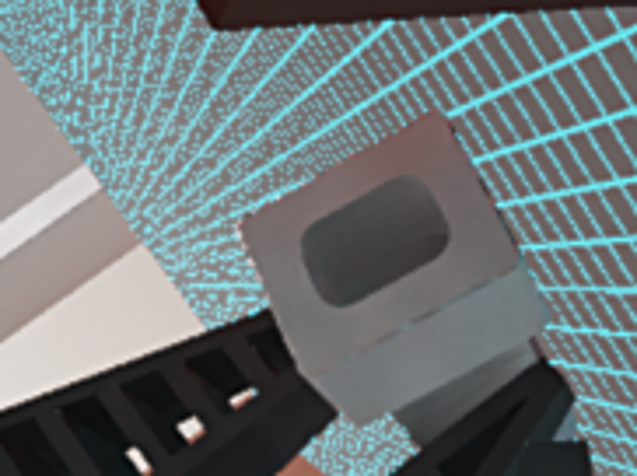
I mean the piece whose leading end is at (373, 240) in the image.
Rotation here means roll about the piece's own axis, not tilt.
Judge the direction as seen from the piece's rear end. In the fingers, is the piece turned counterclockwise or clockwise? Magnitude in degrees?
Counterclockwise, 13°
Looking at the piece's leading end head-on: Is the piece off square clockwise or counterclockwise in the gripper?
Clockwise
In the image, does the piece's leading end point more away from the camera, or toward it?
Toward
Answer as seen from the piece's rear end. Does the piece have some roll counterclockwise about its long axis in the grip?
Yes
